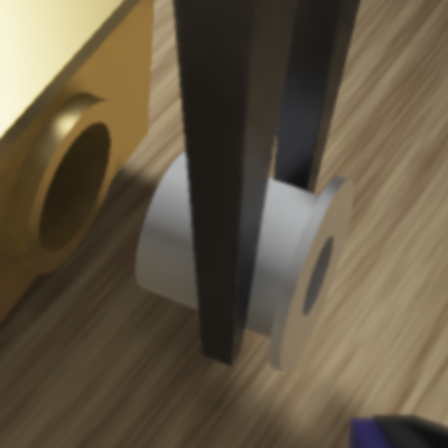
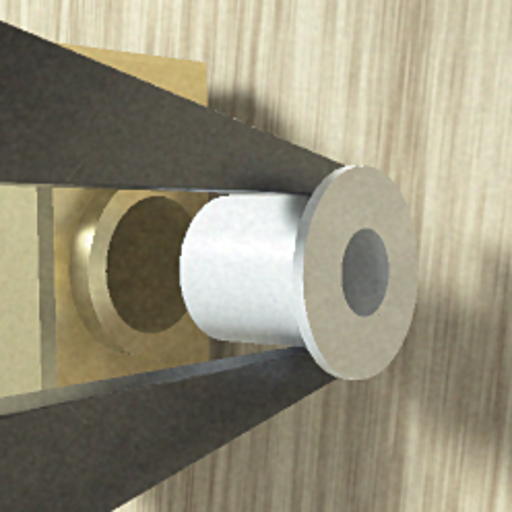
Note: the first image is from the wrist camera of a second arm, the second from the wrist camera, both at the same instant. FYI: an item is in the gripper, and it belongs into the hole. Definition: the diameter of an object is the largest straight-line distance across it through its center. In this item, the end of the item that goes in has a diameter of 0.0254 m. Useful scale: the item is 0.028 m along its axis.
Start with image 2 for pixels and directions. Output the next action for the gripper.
Swing the item's back end 2.0° farther from the camera, pivoting on its leading end. Move the item 1.4 mm farther from the camera. Then slide it straight in.
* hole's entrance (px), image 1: (76, 187)
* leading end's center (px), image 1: (167, 219)
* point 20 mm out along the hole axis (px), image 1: (173, 229)
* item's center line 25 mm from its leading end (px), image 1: (300, 269)
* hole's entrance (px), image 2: (156, 264)
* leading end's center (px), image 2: (230, 268)
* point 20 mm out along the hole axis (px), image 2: (242, 271)
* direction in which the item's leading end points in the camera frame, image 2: [-0.85, -0.01, 0.52]
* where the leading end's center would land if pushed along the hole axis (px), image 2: (151, 262)
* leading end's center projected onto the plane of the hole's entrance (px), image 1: (77, 180)
